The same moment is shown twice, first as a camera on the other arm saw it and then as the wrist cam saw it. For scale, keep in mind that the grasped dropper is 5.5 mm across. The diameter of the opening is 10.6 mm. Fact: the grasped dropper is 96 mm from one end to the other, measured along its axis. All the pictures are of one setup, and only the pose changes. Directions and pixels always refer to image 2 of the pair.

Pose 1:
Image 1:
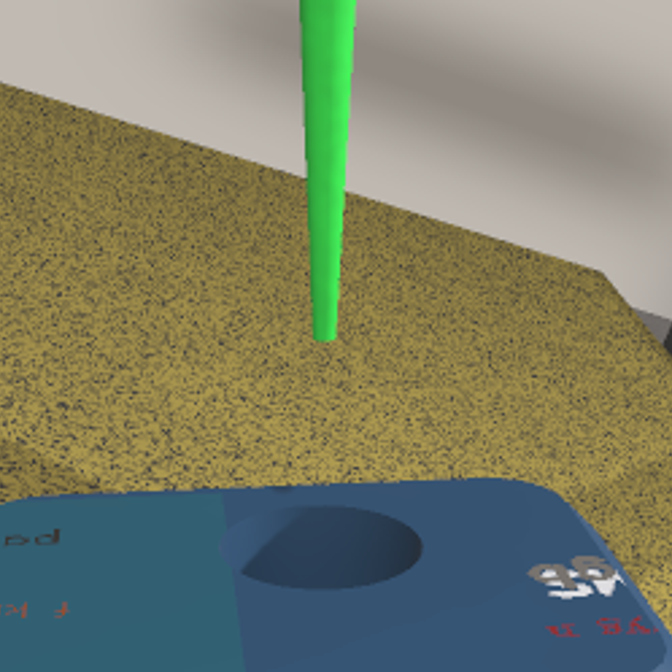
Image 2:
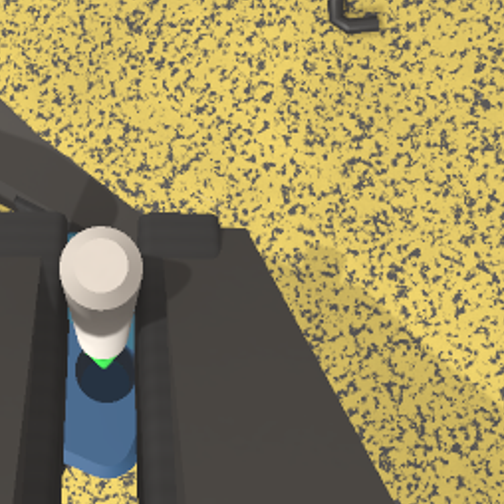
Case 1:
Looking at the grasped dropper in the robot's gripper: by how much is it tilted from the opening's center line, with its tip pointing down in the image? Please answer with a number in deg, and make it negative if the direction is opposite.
0
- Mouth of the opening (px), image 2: (106, 370)

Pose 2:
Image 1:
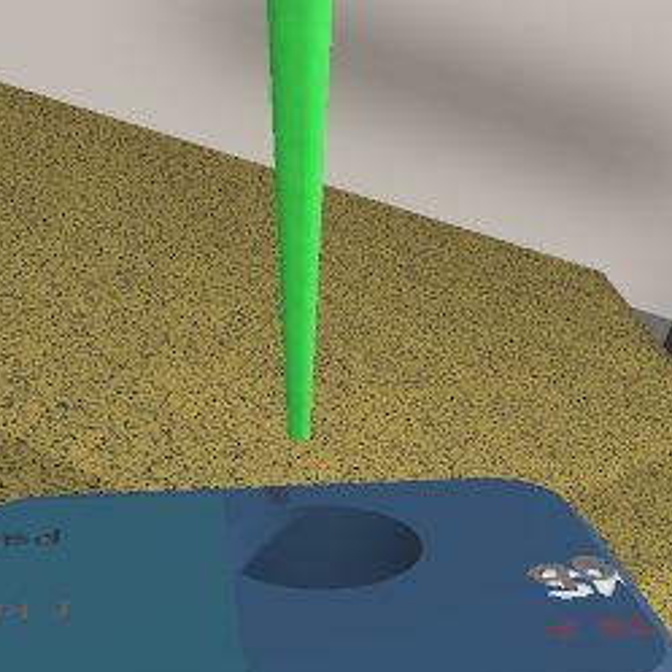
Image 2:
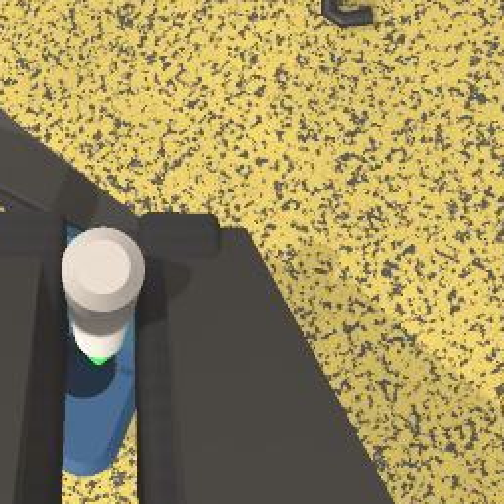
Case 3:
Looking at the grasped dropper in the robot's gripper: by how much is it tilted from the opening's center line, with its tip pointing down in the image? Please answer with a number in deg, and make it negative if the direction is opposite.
0
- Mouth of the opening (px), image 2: (84, 364)

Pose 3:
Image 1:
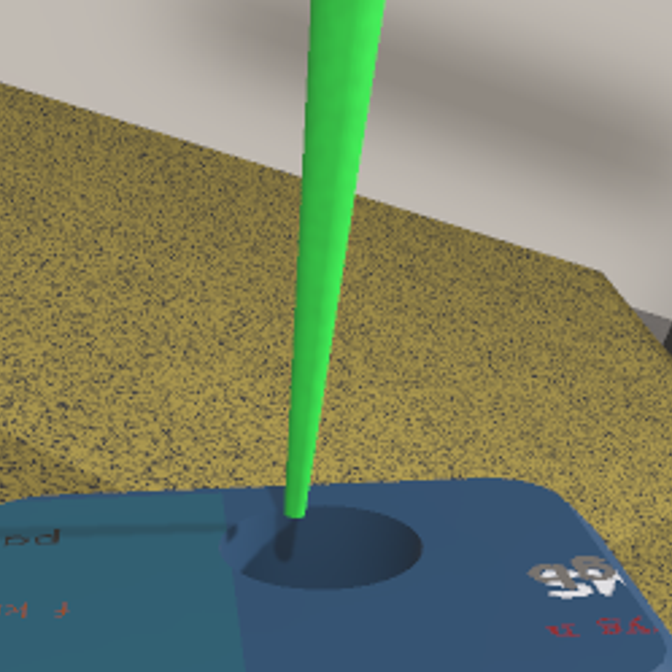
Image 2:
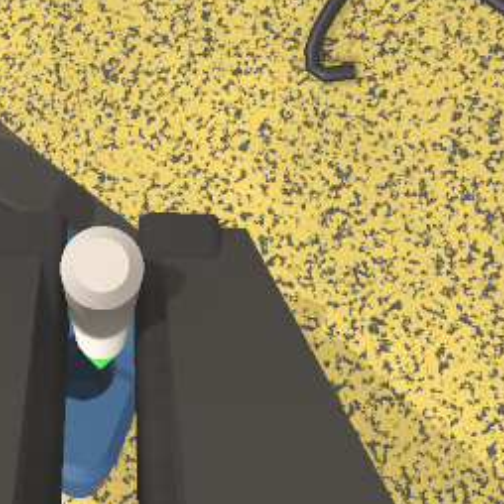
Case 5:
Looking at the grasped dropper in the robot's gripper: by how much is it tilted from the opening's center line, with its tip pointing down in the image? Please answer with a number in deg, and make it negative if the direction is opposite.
-6
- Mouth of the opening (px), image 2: (82, 365)
